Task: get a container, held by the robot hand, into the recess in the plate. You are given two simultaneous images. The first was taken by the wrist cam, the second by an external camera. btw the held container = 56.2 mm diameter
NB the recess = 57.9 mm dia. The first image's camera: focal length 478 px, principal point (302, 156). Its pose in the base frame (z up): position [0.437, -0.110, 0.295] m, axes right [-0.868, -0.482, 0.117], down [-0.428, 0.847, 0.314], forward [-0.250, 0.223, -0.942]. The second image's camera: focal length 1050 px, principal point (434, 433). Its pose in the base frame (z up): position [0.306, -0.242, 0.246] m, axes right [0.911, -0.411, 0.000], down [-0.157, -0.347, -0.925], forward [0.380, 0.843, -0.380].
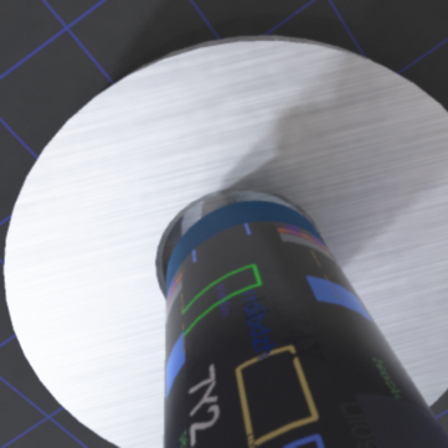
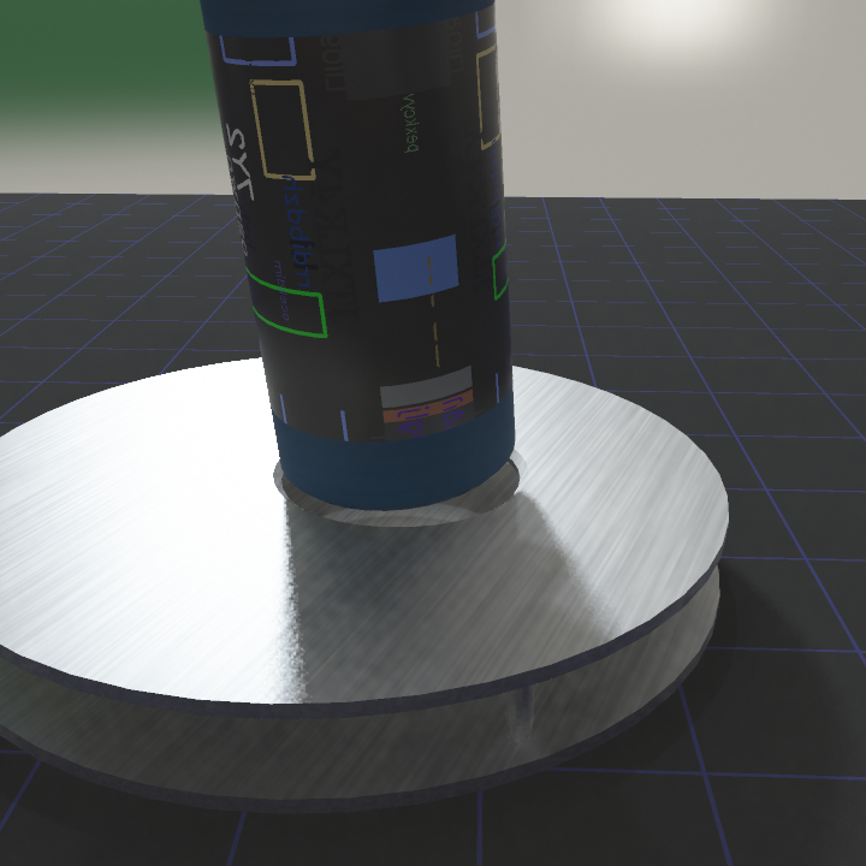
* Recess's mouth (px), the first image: (242, 266)
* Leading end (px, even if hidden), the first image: (248, 271)
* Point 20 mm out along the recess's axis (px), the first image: (242, 298)
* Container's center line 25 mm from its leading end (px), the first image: (261, 314)
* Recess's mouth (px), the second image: (401, 468)
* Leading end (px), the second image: (398, 450)
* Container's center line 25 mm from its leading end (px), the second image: (387, 356)
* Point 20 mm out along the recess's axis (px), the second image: (400, 391)
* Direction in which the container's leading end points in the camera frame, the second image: [0.08, 0.87, 0.48]
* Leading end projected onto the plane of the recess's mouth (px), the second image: (398, 472)
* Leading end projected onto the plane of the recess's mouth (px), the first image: (248, 263)

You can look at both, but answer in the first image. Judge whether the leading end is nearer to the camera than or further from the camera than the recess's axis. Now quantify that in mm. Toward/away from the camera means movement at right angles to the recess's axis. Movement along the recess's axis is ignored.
Nearer, 1.1 mm

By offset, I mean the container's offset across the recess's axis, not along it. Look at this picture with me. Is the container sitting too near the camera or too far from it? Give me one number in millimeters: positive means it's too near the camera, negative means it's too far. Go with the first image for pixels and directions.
+1.1 mm

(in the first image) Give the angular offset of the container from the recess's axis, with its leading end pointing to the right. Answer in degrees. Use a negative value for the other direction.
-8

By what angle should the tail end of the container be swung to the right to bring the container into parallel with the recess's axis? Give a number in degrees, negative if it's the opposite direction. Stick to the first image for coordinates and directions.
-8

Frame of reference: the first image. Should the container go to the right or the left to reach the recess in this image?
The left

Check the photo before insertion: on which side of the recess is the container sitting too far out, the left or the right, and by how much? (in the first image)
The right, 2.2 mm

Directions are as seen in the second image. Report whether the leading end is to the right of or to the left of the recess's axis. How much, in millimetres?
Left, 0.6 mm
